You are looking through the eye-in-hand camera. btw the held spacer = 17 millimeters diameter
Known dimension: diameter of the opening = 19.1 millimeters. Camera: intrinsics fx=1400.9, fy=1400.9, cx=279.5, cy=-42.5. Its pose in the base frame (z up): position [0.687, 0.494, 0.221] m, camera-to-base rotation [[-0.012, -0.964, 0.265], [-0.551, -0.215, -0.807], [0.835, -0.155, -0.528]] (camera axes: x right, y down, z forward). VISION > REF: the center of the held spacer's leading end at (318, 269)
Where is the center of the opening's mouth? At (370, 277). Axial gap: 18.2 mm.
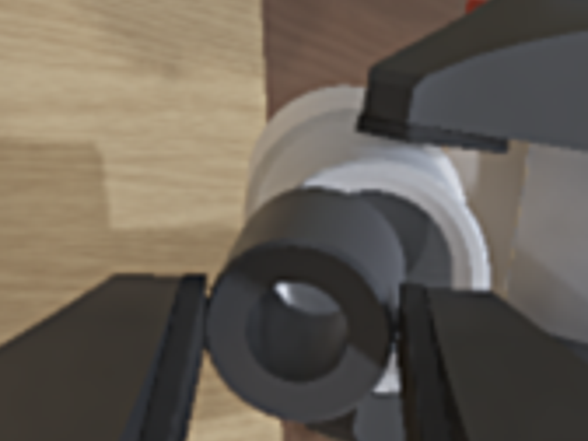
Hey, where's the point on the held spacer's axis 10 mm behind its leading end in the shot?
(305, 308)

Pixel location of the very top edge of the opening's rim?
(370, 192)

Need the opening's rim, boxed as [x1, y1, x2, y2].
[285, 192, 456, 362]

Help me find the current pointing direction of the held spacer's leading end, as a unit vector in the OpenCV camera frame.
[0.15, -0.14, 0.98]

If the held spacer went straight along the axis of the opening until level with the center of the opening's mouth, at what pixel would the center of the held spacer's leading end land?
(312, 226)

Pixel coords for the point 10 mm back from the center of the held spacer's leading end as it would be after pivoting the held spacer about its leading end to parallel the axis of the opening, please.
(322, 298)

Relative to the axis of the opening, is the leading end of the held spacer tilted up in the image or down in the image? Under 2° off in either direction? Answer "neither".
Up

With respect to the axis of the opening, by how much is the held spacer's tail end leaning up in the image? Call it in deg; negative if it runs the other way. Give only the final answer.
-5.8

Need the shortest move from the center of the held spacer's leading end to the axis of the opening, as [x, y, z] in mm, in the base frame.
[-5.5, -5.0, 4.4]

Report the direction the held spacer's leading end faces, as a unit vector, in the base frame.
[0.39, -0.84, -0.37]

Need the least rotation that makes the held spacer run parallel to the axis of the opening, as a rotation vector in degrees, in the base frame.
[9, 5, -3]

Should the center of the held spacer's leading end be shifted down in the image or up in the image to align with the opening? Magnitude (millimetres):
6 mm down

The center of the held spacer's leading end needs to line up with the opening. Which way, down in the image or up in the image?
Down

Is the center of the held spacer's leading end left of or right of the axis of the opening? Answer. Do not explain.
Left

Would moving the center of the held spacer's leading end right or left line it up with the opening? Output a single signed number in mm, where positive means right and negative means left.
6

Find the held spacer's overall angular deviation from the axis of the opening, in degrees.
10.8
